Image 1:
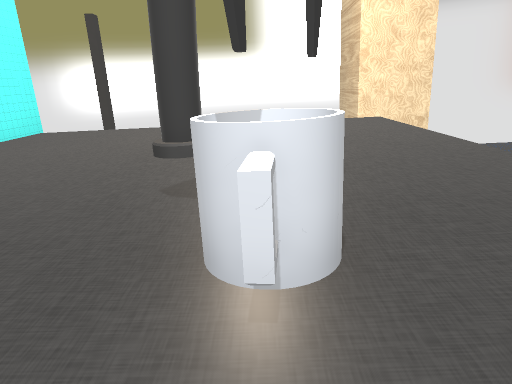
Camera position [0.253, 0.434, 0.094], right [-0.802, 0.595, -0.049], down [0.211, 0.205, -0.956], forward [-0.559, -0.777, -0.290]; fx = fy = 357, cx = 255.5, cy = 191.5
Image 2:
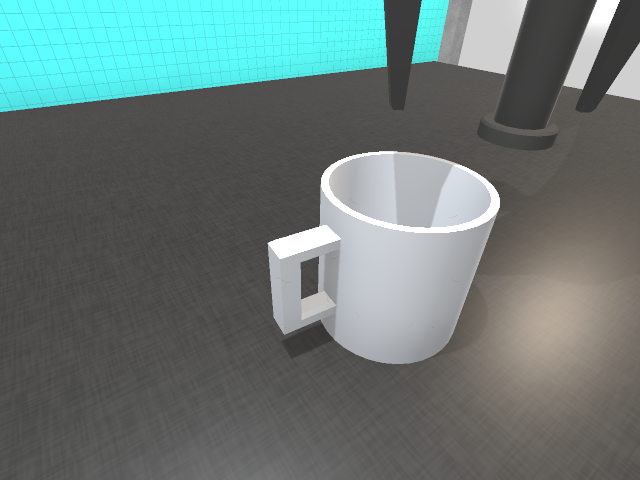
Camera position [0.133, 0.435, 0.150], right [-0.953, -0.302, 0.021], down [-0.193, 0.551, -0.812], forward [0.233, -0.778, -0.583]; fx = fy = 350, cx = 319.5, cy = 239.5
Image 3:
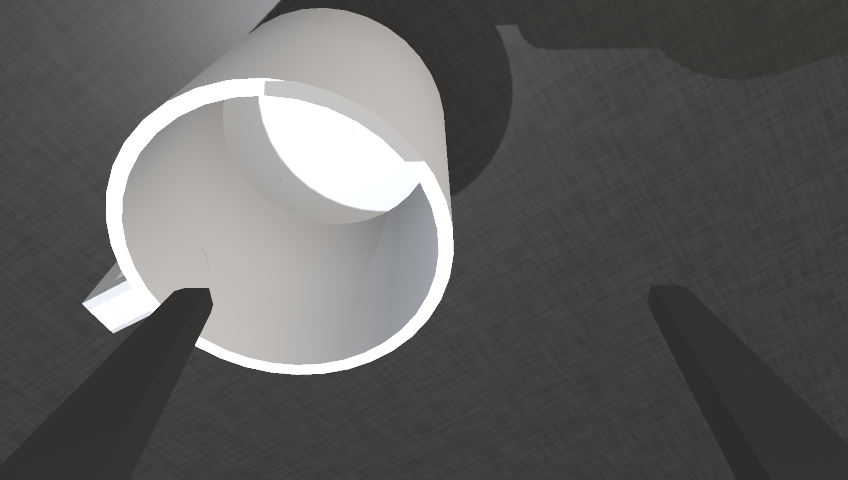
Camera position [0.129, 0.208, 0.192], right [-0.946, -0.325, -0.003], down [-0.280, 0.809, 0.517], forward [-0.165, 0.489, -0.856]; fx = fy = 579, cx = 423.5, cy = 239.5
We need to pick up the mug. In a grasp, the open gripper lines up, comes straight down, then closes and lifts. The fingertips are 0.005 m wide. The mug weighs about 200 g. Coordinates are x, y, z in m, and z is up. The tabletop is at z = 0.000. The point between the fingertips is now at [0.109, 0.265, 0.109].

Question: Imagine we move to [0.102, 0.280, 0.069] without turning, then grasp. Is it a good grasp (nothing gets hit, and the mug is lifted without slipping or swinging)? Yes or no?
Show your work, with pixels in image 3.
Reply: Open fingertips: [280, 249] and [588, 247]
Their height above the table: 0.069 m
Way in: clear.
The fingers overlap it by 0.010 m from their tips.
Width at the pads: 0.003 m
Once gripped, the pads press on it head-on.
Weight: about 200 g
Center of mass: [298, 176], 0.042 m horizontally from the middle of where it's gripped
The pads can hold that.
Answer: Yes

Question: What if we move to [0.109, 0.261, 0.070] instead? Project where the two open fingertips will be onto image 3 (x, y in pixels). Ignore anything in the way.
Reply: [268, 178] and [602, 175]

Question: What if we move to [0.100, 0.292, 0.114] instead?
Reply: [226, 425] and [623, 423]

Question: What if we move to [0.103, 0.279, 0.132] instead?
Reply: [185, 459] and [680, 456]

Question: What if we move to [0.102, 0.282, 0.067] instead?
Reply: [282, 252] and [583, 250]

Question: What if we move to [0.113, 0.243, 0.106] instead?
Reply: [211, 170] and [690, 166]

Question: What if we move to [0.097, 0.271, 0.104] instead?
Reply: [278, 318] and [677, 315]
